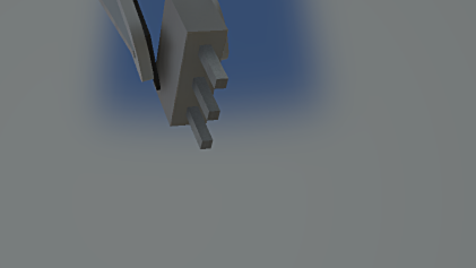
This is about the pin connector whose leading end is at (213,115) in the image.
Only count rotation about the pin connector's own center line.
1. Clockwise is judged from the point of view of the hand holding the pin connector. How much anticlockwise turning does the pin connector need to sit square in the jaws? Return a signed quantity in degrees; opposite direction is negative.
-15.9
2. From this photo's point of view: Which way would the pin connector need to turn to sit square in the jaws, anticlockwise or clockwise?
anticlockwise
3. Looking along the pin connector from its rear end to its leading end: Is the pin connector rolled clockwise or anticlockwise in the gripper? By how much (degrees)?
anticlockwise, 15.9°
